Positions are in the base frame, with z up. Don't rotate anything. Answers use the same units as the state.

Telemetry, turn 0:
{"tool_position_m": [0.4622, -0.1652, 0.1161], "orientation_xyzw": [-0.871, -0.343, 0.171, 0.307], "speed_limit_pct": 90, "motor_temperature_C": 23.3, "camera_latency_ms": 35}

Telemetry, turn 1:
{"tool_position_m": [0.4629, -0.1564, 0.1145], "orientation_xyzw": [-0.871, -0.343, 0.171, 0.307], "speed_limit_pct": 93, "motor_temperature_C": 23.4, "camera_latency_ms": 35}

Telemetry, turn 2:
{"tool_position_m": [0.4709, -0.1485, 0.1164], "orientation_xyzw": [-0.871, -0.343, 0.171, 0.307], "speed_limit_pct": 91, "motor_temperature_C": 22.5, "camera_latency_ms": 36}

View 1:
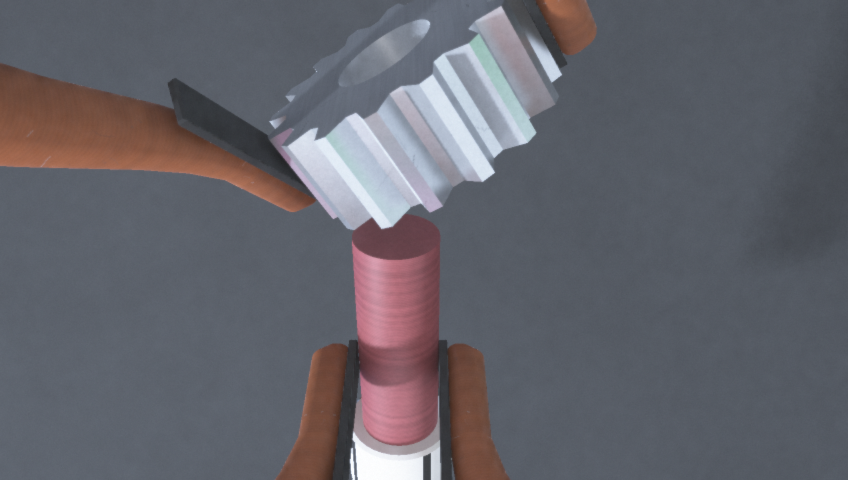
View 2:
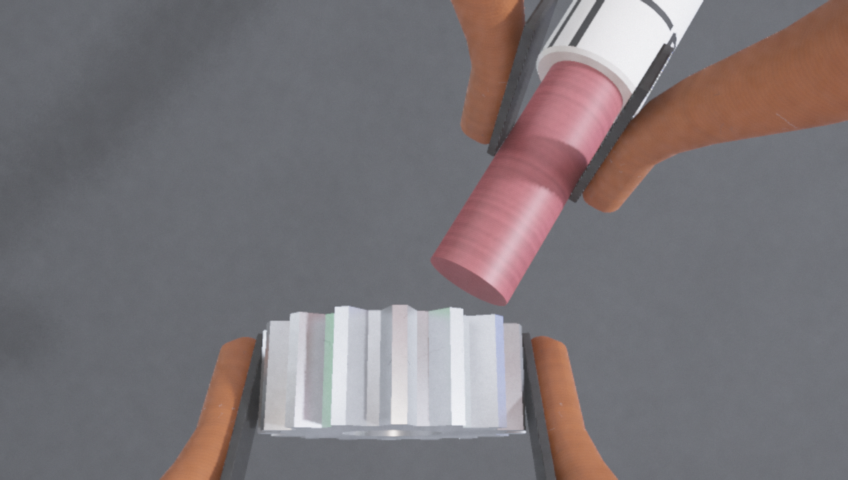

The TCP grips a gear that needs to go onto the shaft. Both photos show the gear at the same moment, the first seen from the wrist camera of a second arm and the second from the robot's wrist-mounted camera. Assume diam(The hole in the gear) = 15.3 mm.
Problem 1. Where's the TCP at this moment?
[0.4709, -0.1485, 0.1164]
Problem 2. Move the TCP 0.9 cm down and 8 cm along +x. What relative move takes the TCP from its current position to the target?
[0.0800, 0.0000, -0.0090]
